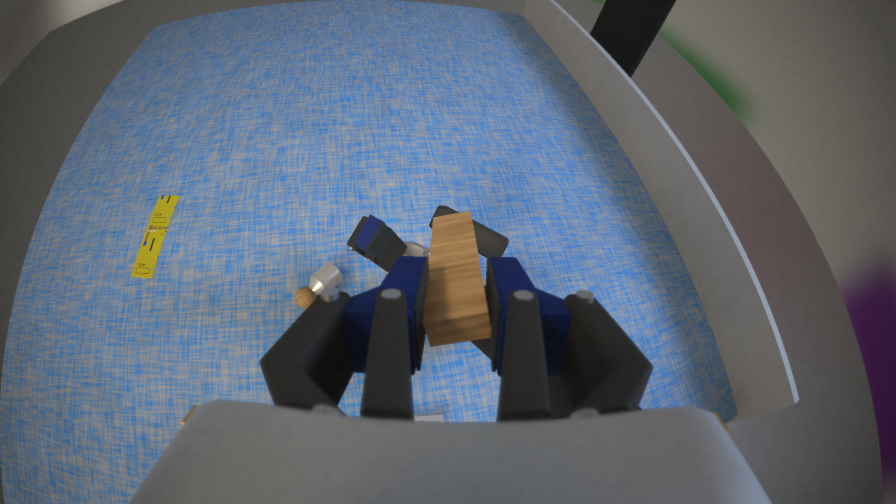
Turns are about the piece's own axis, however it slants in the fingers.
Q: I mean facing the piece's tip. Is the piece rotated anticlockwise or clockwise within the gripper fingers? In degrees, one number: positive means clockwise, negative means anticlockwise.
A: 11

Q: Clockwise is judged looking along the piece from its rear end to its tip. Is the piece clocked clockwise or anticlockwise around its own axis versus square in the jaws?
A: anticlockwise
